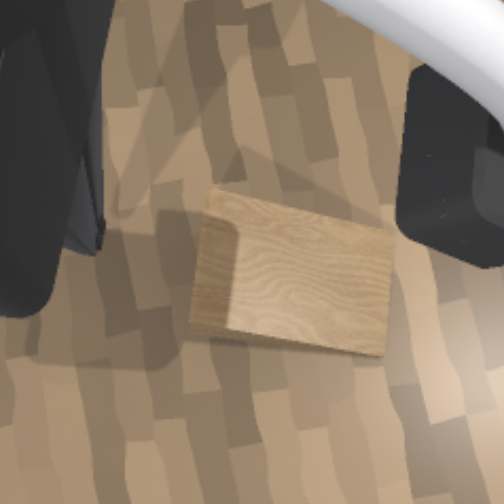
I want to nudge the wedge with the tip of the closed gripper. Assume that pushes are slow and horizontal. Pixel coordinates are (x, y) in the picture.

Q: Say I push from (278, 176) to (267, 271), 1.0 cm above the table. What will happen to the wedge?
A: It slides along with almost no turn.

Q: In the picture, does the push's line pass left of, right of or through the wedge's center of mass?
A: Through it

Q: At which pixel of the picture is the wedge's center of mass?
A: (269, 274)

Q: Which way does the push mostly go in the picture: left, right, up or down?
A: down
